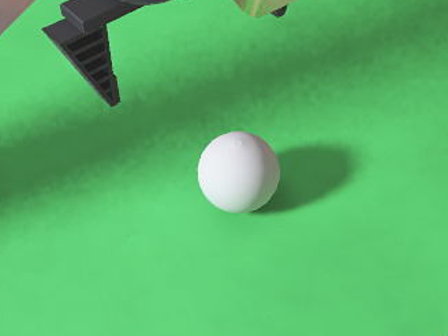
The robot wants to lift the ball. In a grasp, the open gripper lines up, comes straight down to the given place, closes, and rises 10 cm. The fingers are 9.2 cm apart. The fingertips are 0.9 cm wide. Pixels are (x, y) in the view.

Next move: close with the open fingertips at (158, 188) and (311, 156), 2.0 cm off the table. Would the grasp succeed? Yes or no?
Yes
